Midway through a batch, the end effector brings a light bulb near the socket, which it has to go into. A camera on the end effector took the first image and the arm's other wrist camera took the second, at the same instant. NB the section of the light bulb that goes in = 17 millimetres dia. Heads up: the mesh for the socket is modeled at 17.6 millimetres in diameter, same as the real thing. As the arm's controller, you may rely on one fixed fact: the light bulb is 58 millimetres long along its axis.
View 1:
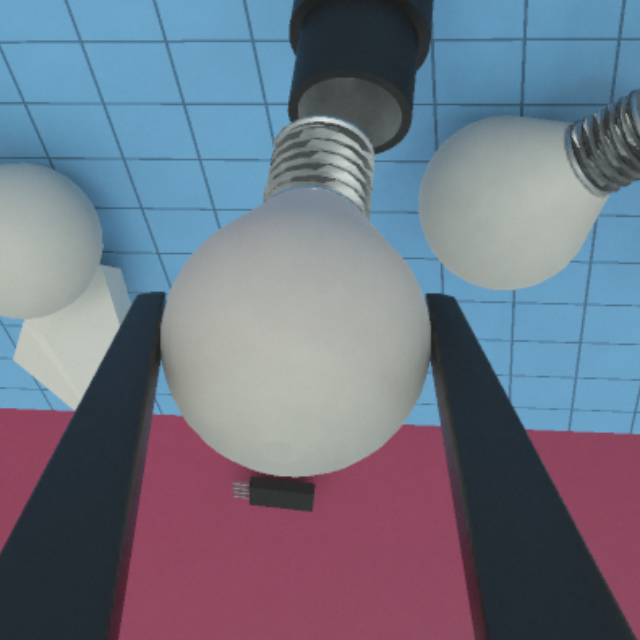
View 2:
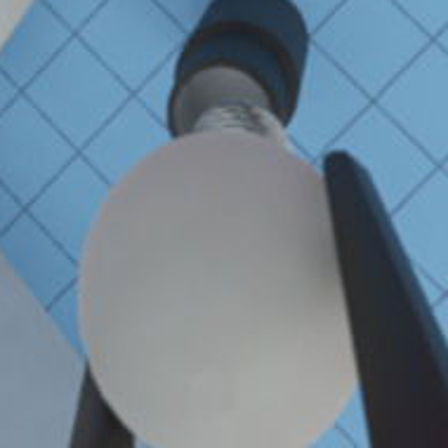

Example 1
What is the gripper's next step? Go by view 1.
Swing the light bulb's rear end 6° away from the viewer, pivoting on its leading end. Shift the light bulb 3.3 mm to the right and 3.1 mm away from the viewer. Then guide it straight in.
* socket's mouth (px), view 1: (349, 115)
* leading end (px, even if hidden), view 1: (324, 152)
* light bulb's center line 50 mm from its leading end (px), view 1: (286, 403)
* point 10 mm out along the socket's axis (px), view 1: (343, 160)
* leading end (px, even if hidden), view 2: (239, 147)
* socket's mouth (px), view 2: (223, 117)
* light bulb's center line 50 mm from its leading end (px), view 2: (218, 344)
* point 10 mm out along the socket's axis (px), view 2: (214, 138)
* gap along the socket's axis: 11.6 mm
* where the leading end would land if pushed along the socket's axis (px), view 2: (247, 122)
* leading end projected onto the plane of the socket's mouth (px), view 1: (331, 99)
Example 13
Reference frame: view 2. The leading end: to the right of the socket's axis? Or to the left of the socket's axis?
right
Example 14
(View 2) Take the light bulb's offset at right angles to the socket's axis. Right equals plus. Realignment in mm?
-4.4 mm
